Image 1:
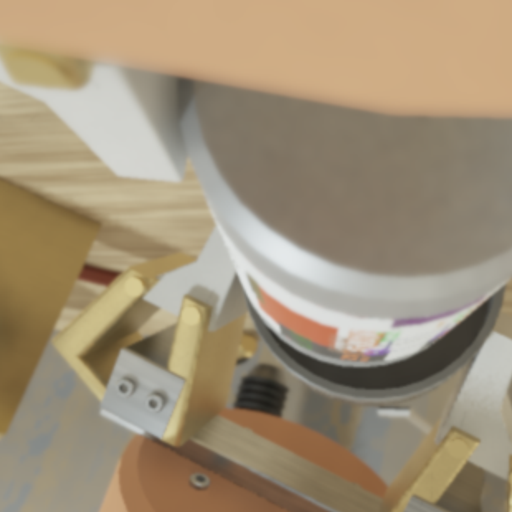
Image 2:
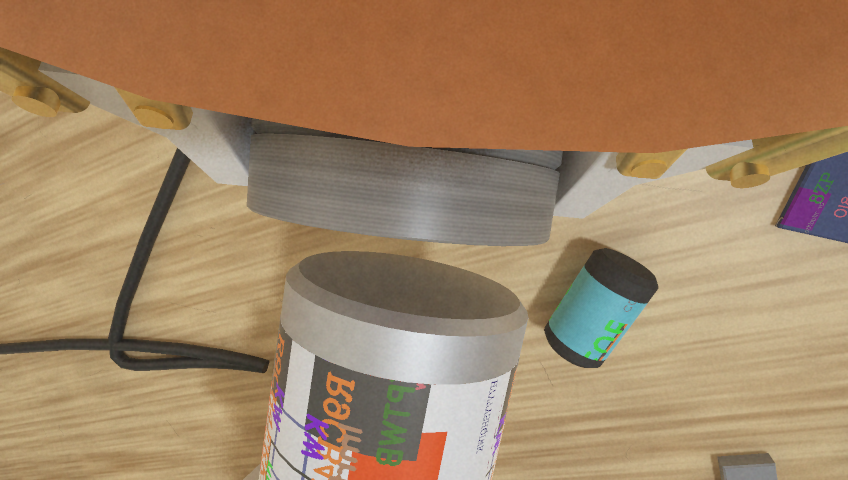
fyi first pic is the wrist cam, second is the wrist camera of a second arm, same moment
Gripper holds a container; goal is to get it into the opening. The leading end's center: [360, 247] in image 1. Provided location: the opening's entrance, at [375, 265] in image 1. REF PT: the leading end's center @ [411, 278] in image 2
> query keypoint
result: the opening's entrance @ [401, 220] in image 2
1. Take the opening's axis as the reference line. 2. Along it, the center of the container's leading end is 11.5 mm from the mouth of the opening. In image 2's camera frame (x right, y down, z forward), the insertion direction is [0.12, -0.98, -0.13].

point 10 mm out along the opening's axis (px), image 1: [376, 253]
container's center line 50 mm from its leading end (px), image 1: [385, 145]
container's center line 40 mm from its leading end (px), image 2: [379, 453]
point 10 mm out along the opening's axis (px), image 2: [396, 268]
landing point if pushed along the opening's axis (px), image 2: [417, 222]
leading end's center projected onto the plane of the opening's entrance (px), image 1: [360, 262]
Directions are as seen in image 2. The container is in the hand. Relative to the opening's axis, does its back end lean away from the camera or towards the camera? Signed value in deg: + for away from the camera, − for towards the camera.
1
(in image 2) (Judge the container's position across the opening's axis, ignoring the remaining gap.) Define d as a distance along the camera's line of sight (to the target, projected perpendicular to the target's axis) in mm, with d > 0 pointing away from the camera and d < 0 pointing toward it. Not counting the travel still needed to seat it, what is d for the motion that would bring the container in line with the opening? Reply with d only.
0.8
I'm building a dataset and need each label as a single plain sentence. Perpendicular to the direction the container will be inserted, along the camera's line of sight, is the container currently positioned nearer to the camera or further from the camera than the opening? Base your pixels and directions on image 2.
It is positioned nearer to the camera.
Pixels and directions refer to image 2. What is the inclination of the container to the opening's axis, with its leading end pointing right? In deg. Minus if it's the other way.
4
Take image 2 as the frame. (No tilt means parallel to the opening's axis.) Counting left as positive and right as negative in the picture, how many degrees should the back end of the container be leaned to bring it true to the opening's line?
-4°
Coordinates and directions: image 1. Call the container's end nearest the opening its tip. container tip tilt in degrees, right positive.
-4
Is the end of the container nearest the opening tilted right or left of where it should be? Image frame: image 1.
left
